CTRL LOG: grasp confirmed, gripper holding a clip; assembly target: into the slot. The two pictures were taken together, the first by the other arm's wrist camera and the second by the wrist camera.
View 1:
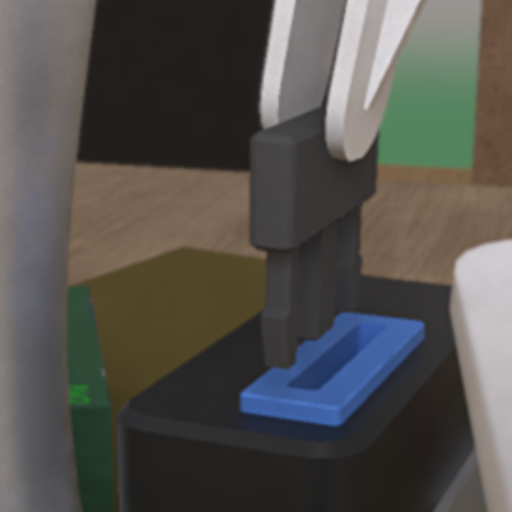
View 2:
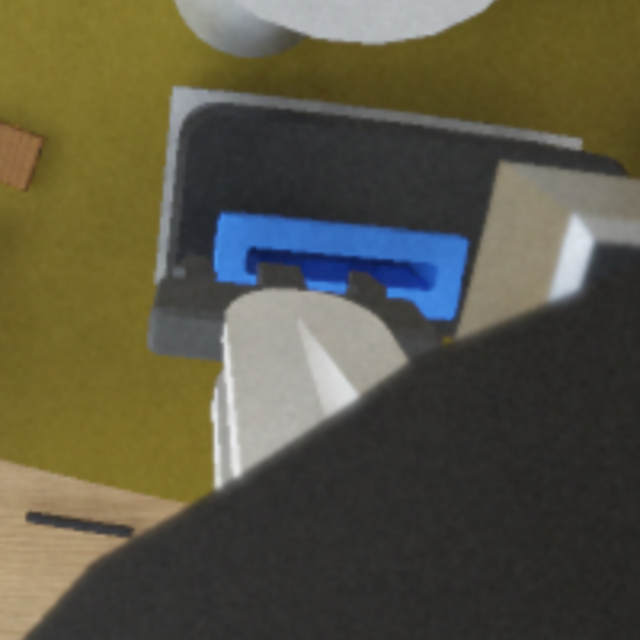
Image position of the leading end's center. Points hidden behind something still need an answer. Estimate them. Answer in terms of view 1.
(314, 333)
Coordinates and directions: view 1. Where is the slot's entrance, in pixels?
(340, 353)
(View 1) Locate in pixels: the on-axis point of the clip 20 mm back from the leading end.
(317, 215)
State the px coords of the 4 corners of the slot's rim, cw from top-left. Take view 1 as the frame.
(284, 386), (360, 322), (388, 325), (317, 391)
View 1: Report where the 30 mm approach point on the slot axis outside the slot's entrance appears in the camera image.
(345, 185)
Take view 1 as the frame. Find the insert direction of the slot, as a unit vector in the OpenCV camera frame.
[-0.02, 0.96, 0.29]
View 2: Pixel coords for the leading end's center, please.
(277, 274)
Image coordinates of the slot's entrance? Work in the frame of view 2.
(343, 269)
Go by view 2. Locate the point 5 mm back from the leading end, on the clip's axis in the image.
(279, 282)
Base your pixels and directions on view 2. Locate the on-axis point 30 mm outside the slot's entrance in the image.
(382, 317)
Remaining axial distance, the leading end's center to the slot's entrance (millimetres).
7.9 mm
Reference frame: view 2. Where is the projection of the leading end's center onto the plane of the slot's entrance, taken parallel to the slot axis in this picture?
(272, 263)
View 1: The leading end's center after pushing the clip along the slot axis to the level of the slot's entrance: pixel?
(313, 378)
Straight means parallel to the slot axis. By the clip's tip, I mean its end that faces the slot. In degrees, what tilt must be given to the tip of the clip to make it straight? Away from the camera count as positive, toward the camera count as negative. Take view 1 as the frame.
-2°
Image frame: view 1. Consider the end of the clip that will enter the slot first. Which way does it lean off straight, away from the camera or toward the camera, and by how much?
Away from the camera, 2°
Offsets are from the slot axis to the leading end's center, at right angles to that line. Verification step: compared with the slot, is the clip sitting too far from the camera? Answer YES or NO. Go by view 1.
NO
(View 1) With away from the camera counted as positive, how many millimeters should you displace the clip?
13.5 mm
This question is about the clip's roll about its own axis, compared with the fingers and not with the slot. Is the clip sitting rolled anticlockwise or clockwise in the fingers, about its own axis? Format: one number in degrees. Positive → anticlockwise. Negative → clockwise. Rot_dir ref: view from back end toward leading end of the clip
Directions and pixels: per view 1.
1
